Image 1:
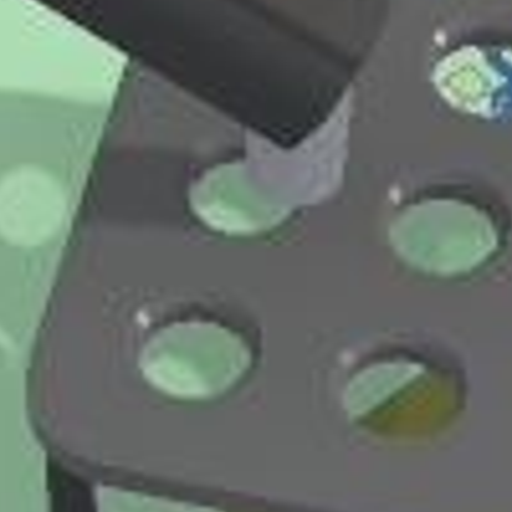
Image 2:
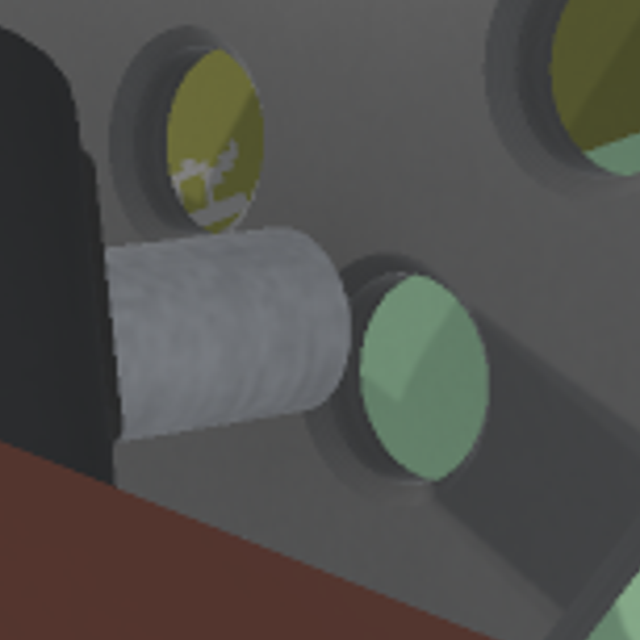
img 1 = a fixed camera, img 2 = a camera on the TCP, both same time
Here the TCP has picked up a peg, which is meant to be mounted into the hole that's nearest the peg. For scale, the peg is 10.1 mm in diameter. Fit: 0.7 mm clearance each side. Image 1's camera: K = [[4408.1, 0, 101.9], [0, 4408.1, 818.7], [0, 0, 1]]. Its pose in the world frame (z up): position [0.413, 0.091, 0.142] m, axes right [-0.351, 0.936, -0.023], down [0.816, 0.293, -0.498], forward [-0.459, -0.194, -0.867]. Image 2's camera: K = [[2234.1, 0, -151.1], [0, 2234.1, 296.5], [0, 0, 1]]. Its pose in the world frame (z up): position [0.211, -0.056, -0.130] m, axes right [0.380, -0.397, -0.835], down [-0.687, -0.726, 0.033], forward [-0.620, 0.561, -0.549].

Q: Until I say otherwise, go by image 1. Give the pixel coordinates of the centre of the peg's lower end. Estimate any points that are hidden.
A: (292, 179)

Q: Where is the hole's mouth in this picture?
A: (243, 182)

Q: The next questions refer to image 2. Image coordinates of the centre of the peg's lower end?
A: (305, 316)

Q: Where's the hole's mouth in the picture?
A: (389, 380)

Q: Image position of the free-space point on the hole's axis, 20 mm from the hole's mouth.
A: (103, 401)

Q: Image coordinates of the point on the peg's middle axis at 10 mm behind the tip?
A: (155, 338)

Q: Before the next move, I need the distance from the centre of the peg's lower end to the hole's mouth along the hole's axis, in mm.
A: 2.3

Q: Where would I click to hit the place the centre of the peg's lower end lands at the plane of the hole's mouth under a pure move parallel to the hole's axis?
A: (335, 315)

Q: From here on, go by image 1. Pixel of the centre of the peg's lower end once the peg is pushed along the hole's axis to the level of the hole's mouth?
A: (292, 193)

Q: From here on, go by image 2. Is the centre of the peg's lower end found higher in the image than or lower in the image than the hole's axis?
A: Higher

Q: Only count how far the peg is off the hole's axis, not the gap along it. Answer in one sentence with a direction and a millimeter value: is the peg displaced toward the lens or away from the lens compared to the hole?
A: It is displaced 3.6 mm away from the lens.

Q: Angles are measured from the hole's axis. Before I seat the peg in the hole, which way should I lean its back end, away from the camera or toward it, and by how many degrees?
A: Toward the camera, by 6 degrees.

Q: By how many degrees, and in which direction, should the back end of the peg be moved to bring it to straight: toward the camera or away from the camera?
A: 6°, toward the camera

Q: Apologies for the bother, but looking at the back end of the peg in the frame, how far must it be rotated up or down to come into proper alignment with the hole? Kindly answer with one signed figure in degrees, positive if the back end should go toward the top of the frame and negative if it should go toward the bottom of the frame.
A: +4°

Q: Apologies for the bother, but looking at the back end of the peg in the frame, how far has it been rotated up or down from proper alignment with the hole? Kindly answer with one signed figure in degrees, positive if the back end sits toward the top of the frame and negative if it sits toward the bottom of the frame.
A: -4°
